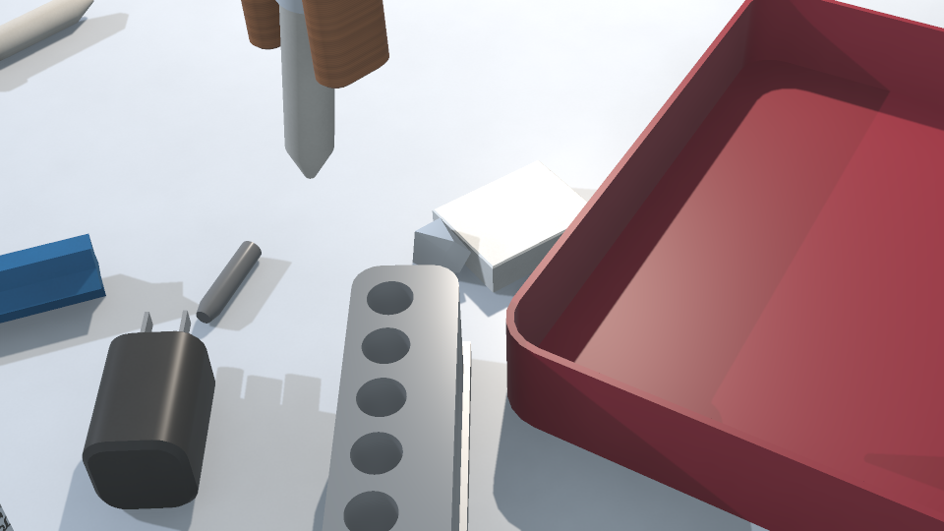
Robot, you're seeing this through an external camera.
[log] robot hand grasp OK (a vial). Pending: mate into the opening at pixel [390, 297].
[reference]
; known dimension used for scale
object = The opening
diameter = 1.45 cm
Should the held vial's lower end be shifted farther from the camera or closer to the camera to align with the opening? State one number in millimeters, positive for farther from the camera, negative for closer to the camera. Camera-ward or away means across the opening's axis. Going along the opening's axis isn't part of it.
-11
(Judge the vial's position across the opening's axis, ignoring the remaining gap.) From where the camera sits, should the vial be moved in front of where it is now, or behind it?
in front
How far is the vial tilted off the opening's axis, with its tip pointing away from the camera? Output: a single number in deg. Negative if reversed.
9
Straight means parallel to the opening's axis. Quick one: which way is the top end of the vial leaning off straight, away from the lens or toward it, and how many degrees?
Toward the lens, 9°
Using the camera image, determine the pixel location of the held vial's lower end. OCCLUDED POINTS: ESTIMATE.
x=310, y=174
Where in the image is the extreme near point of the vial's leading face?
x=310, y=178
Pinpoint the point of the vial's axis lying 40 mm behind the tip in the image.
x=308, y=72
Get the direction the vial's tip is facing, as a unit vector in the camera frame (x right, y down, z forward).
[-0.09, 0.61, 0.79]
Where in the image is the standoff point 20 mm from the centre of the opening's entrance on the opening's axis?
x=384, y=250
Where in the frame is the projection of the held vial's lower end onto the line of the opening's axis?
x=378, y=190
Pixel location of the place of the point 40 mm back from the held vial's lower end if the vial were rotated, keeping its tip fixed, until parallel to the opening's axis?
x=291, y=57
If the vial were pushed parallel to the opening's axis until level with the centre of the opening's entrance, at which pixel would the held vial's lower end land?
x=327, y=281
